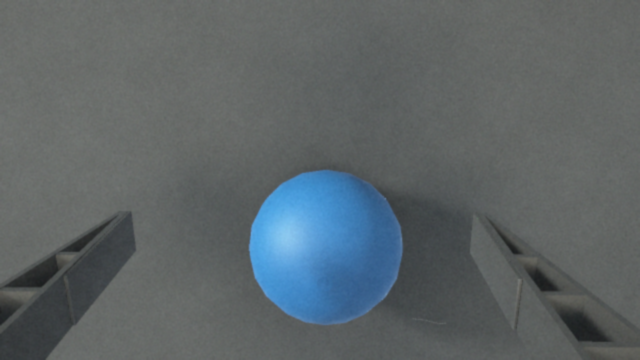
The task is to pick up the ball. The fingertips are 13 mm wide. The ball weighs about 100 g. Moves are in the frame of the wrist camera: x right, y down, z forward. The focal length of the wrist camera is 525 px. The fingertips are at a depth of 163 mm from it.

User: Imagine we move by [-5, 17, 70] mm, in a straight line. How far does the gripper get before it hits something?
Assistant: All the way
